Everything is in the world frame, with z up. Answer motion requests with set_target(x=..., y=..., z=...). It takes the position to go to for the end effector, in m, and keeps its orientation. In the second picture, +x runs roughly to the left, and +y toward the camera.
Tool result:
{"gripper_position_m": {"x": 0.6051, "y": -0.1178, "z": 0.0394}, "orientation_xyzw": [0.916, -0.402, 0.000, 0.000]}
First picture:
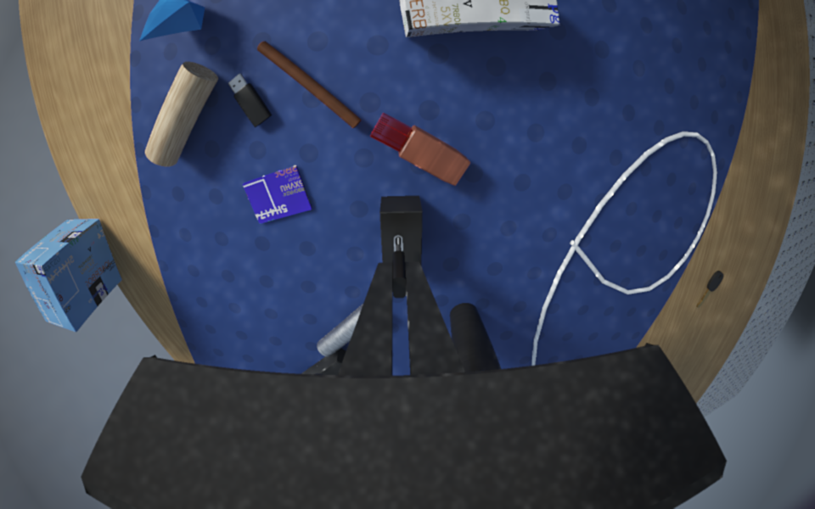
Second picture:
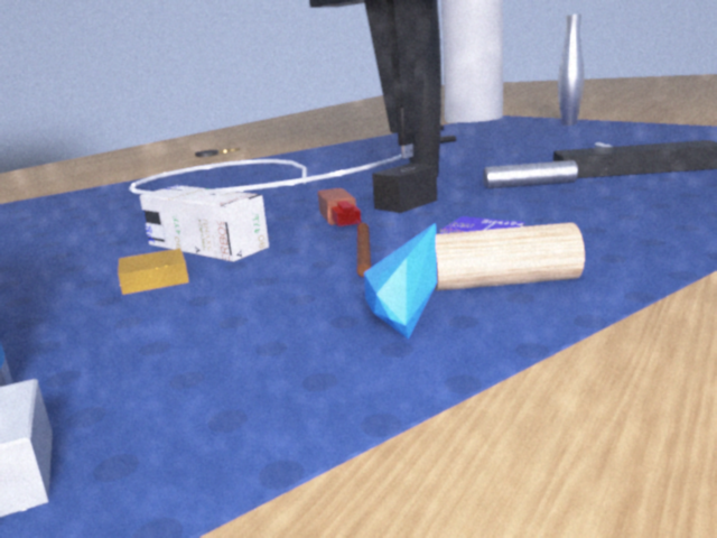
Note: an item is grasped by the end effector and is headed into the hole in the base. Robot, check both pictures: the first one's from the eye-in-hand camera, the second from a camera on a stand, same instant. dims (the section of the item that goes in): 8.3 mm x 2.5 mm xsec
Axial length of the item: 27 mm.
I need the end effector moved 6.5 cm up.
set_target(x=0.6051, y=-0.1178, z=0.1044)
